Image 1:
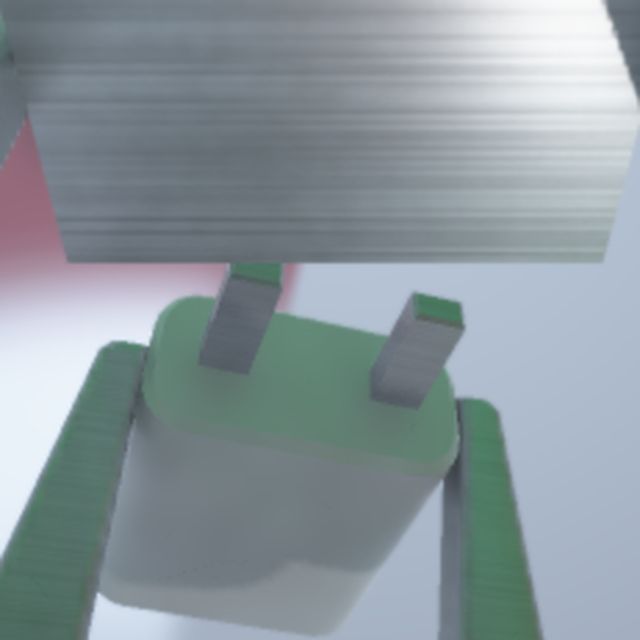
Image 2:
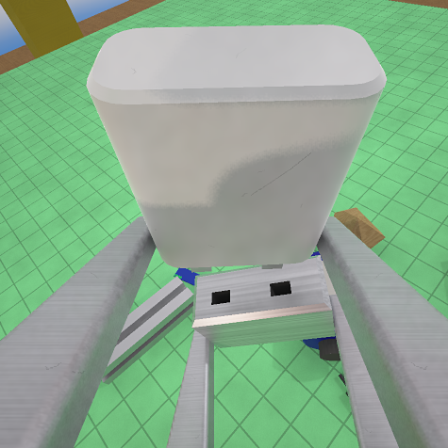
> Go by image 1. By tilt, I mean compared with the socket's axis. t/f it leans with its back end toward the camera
true
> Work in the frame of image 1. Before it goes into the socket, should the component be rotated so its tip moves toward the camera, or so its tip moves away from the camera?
It should be rotated so its tip moves toward the camera.
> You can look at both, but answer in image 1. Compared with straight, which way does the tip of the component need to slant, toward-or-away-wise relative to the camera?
Toward the camera
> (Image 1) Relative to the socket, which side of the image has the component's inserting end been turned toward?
Right
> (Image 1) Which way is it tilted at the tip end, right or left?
right
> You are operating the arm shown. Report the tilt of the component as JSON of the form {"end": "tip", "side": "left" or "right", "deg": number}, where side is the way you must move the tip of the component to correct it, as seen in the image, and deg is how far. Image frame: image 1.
{"end": "tip", "side": "left", "deg": 17}
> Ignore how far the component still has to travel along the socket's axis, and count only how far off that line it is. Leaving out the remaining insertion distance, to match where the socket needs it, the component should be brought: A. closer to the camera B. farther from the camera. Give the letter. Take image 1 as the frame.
A
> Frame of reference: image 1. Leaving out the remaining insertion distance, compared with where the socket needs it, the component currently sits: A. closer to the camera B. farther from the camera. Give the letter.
B
